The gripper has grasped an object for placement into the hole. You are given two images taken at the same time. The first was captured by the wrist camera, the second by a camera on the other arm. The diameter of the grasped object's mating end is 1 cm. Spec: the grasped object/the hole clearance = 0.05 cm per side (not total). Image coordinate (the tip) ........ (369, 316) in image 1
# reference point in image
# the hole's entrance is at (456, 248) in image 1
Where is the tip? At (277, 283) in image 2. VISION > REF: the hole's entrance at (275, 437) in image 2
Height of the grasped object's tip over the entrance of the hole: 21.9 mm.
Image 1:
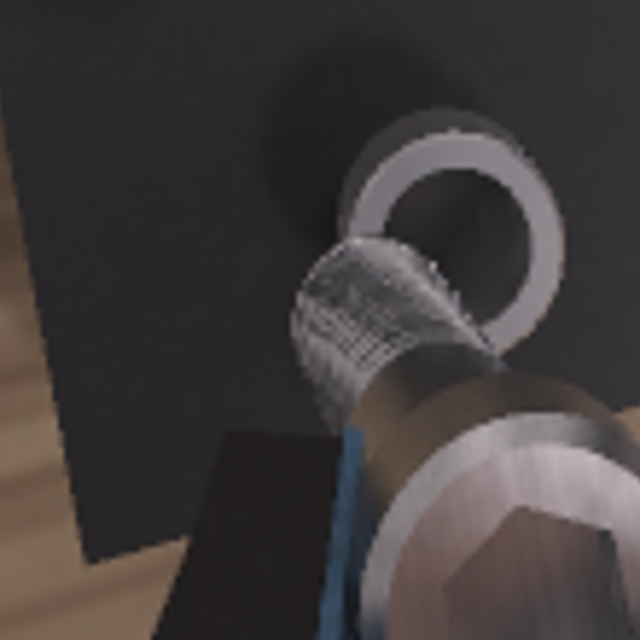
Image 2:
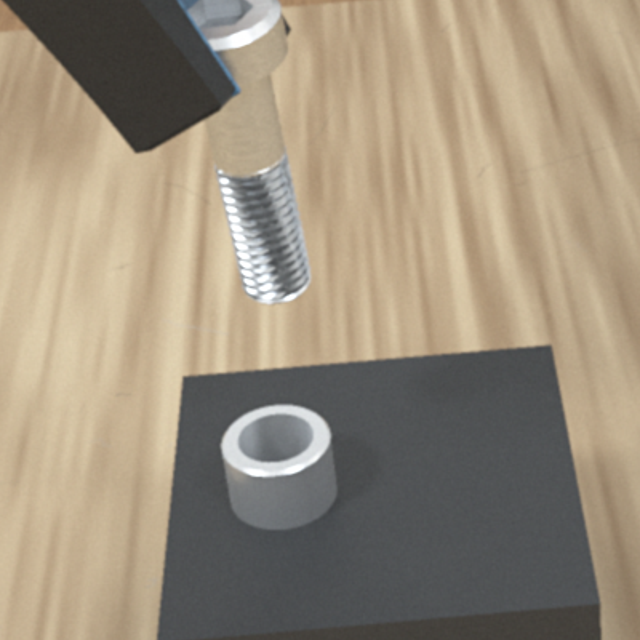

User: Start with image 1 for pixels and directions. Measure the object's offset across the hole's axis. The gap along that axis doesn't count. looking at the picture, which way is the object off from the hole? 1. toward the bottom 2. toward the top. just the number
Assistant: 2
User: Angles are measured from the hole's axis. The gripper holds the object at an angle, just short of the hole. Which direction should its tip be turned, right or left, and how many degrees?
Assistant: Right, 6 degrees
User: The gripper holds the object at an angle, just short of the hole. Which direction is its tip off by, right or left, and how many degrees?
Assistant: Left, 6 degrees
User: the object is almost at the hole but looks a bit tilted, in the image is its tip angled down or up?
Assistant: its tip is angled up.
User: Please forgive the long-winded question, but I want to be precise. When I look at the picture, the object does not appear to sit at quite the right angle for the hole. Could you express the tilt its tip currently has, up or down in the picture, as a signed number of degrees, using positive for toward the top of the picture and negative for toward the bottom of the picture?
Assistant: +2°
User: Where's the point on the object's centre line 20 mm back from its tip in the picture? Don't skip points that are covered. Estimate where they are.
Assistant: (430, 422)
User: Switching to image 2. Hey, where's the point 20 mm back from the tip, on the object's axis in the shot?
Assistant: (253, 169)
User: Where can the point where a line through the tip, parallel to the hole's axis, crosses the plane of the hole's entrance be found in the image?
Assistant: (294, 404)
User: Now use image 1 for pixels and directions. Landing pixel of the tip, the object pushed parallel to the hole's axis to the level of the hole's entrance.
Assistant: (349, 238)
